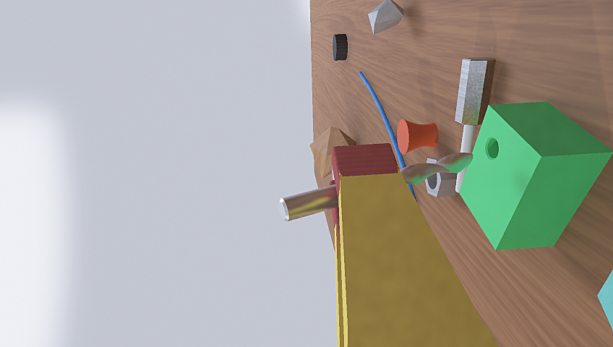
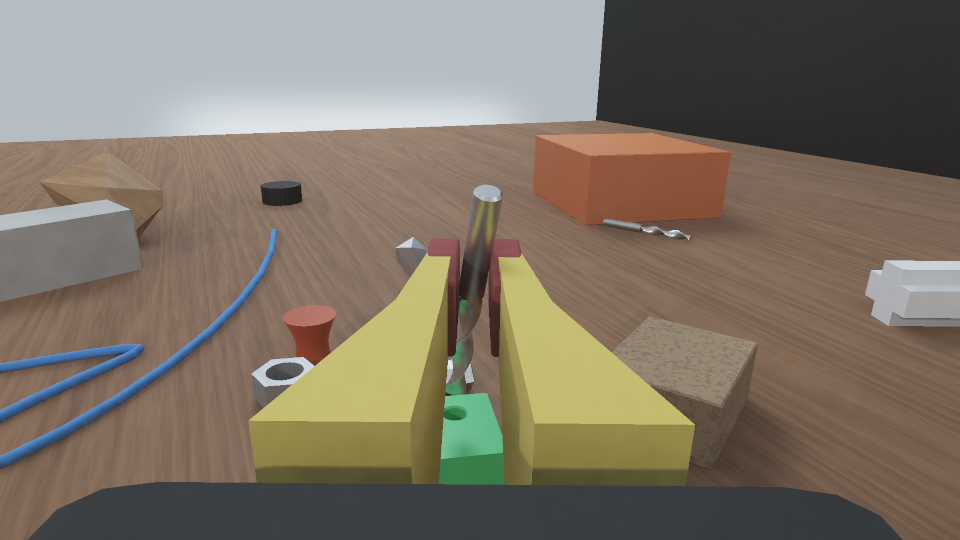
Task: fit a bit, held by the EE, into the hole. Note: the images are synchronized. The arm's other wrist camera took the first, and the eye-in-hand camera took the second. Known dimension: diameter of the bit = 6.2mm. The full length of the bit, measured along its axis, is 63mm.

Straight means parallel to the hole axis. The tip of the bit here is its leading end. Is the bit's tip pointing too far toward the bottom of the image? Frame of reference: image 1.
No
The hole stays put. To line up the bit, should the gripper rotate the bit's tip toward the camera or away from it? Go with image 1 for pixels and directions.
Rotate the tip 18.2° toward the camera.
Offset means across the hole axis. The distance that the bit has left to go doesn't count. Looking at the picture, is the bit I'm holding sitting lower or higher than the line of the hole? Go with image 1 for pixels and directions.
lower
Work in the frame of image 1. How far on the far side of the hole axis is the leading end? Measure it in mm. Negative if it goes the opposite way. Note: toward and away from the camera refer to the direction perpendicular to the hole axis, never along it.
-3.1
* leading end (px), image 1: [467, 160]
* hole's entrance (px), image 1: [491, 148]
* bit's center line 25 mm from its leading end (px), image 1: [402, 177]
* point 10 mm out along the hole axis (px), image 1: [461, 150]
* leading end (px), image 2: [454, 390]
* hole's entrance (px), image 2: [454, 412]
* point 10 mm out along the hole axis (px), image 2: [454, 381]
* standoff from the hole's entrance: 9.8 mm
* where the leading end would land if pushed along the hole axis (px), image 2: [454, 422]
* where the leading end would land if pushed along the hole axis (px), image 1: [497, 158]
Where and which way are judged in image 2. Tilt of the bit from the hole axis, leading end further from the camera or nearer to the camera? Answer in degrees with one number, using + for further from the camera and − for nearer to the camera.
19.1
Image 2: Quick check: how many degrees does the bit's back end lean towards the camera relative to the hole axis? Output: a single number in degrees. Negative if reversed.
19.1
